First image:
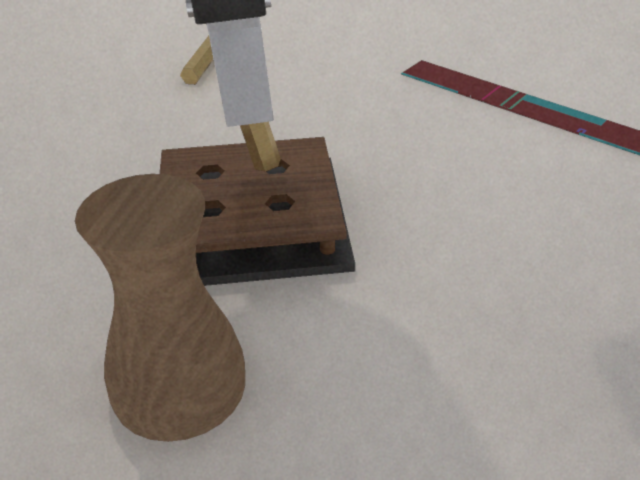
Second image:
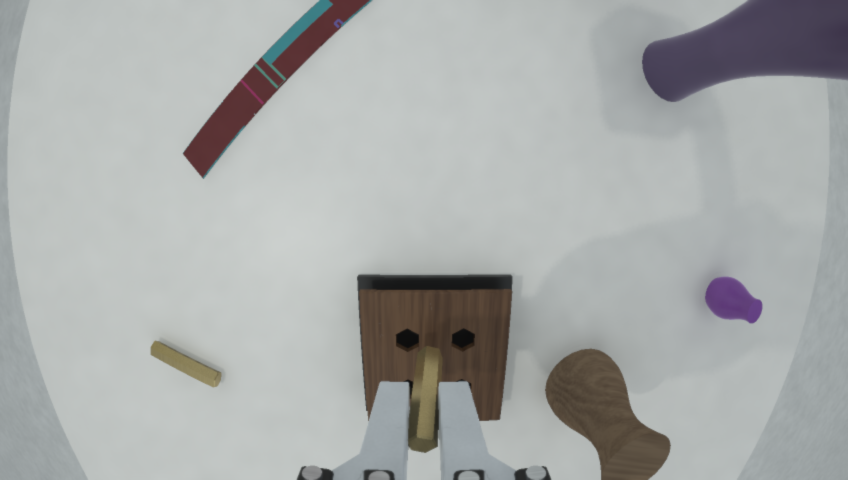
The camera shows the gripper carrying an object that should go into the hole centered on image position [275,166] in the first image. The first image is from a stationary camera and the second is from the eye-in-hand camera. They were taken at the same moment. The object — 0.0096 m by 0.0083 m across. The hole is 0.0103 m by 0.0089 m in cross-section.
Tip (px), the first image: [268, 165]
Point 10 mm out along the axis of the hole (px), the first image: [273, 142]
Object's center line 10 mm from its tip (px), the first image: [259, 139]
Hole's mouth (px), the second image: [407, 340]
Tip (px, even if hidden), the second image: [430, 354]
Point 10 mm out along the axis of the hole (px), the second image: [406, 352]
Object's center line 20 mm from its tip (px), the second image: [426, 392]
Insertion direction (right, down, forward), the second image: [0.00, -0.18, 0.98]
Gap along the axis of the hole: 6.6 mm
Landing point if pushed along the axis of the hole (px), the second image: [429, 346]
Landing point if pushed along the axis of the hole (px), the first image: [269, 181]
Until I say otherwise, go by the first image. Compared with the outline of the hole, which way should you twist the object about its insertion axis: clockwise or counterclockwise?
Twist it clockwise.
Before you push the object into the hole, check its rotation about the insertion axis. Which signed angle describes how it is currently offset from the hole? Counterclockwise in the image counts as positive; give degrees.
+16°
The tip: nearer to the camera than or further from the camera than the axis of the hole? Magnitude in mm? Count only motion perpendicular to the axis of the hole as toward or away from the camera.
8.8 mm nearer
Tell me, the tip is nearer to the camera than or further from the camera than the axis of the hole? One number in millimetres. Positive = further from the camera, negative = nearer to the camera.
-8.8
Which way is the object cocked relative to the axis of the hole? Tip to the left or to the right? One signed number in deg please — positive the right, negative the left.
+13
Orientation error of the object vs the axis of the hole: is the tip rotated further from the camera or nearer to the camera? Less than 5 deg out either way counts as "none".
none
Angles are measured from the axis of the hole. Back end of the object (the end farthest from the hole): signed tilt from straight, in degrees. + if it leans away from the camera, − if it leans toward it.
4°
